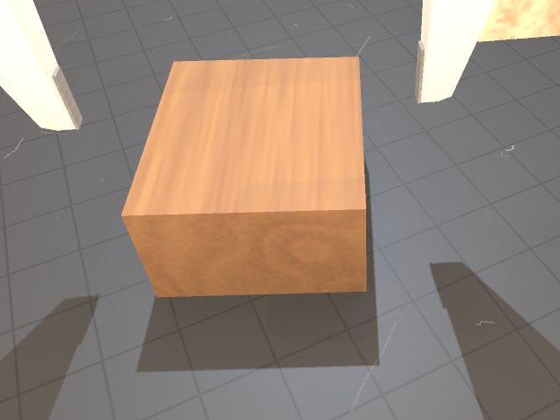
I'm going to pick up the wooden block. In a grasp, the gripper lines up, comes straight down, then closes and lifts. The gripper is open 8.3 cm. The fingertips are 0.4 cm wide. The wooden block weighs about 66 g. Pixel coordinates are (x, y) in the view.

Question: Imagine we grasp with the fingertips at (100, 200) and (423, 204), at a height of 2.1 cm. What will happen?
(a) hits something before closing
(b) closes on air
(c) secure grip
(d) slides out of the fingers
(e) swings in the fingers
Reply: c
